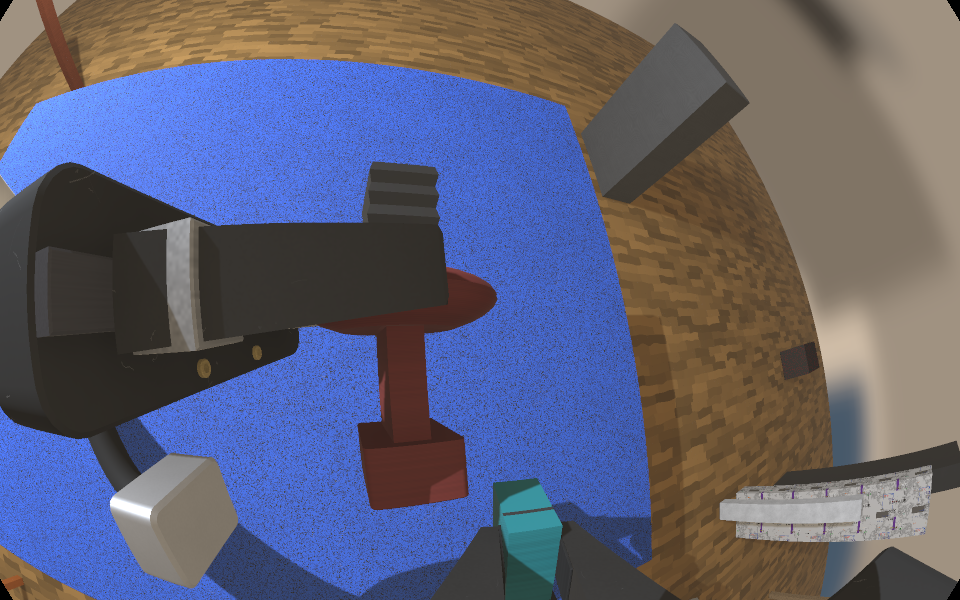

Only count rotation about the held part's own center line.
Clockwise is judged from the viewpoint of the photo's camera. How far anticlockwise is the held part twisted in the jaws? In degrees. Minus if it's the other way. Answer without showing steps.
12
